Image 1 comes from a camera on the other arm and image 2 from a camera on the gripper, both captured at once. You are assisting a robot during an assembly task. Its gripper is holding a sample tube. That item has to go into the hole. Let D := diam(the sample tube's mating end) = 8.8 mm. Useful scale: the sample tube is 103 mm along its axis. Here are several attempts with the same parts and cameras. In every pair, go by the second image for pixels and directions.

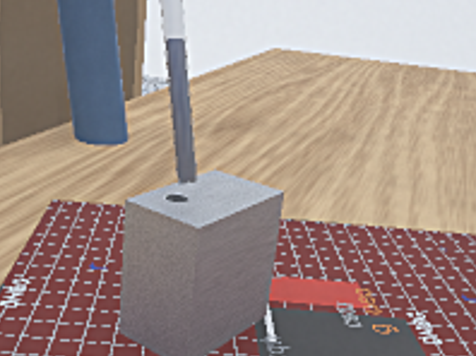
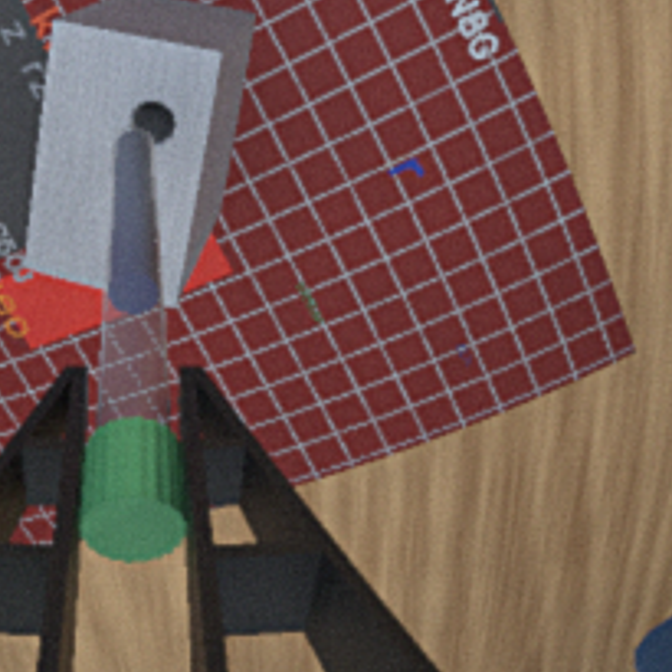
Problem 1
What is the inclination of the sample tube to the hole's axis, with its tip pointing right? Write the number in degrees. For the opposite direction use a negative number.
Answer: -15
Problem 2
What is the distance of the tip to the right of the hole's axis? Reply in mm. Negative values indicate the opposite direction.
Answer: -3
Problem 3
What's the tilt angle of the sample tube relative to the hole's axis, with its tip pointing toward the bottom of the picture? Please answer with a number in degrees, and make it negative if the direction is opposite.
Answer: -6
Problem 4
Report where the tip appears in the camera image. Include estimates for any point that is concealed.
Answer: x=133, y=144
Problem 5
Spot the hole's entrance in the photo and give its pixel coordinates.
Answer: x=152, y=123
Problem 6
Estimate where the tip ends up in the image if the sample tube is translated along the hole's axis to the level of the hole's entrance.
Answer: x=141, y=135

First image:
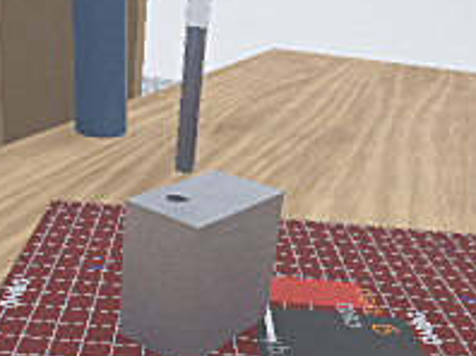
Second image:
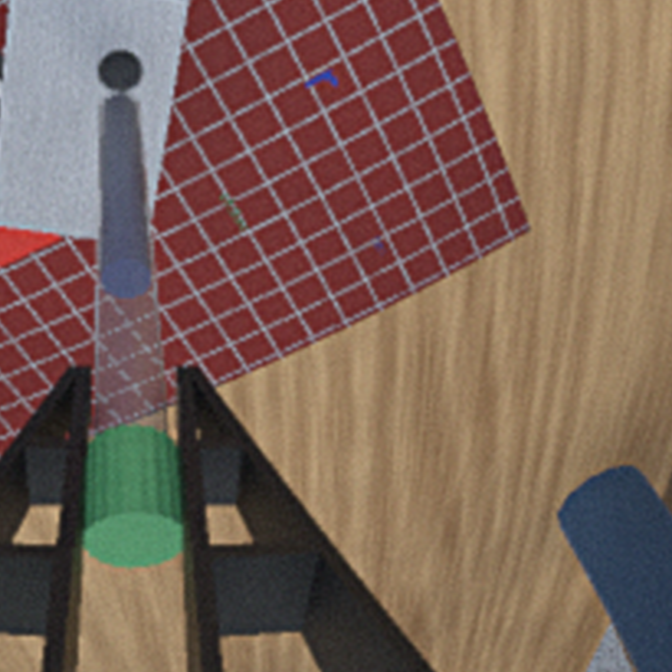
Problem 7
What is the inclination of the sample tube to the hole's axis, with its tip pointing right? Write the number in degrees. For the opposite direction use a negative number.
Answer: -2
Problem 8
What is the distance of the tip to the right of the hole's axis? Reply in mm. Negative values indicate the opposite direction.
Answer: 0
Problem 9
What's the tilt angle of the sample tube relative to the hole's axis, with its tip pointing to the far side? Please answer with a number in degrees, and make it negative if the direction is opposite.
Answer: -3
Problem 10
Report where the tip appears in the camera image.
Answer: x=119, y=107
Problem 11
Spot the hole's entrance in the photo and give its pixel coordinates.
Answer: x=120, y=71
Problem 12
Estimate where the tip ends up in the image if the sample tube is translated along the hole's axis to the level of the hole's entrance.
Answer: x=120, y=88

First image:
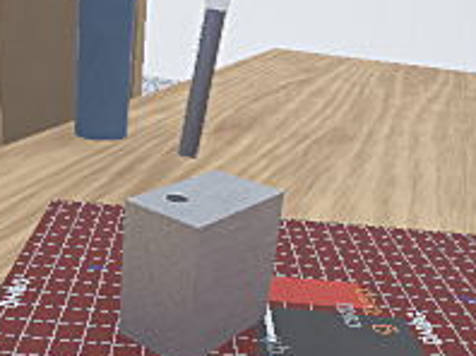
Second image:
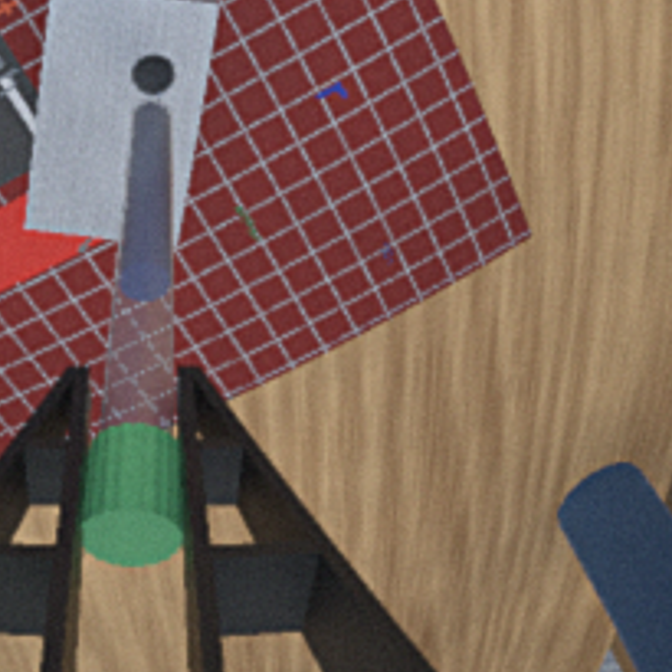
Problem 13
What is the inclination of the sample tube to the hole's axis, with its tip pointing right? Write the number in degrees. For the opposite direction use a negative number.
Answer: 5
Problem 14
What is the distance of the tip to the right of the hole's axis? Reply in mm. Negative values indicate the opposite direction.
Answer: -2
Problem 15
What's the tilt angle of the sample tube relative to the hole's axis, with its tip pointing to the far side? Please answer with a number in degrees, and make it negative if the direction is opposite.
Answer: -5
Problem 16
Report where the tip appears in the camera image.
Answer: x=151, y=114
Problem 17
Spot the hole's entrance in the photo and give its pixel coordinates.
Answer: x=154, y=75
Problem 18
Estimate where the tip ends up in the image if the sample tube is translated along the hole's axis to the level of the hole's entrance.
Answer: x=147, y=87

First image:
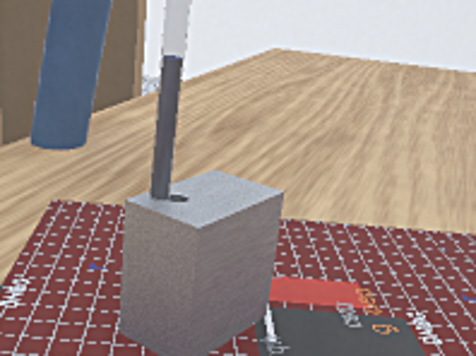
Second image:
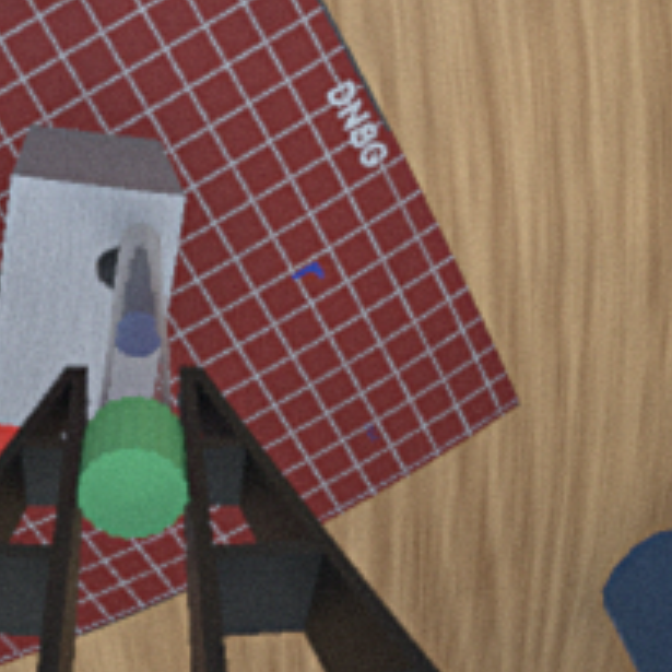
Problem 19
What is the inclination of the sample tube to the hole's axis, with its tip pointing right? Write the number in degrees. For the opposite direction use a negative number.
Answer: 3
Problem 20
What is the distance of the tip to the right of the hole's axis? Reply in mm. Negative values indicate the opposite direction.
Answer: 6
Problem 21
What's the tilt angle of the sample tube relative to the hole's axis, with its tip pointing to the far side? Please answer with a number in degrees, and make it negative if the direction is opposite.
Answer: 4
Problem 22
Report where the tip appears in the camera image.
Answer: x=140, y=242
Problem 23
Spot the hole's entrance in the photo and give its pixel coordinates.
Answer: x=118, y=269
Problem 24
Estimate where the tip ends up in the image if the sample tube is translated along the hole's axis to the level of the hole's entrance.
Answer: x=140, y=241

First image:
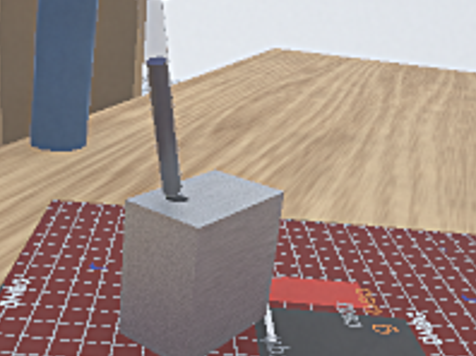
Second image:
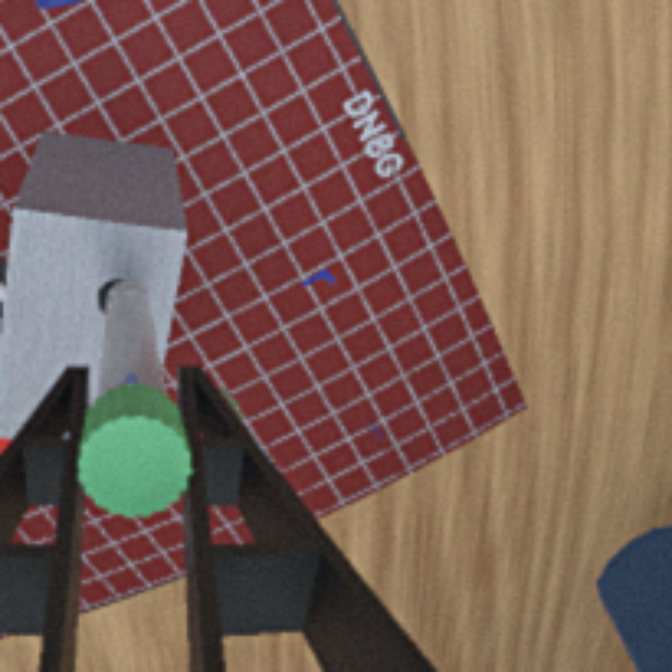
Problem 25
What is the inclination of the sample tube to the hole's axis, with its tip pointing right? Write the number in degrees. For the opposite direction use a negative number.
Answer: 0
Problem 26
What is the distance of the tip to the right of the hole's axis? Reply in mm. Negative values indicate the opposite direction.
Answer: 2
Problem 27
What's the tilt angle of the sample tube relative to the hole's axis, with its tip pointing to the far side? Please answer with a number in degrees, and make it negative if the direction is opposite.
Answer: 17
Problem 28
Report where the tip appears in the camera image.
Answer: x=127, y=298
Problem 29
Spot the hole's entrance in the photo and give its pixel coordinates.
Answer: x=119, y=299
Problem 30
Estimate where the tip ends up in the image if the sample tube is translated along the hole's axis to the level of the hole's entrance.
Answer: x=127, y=293
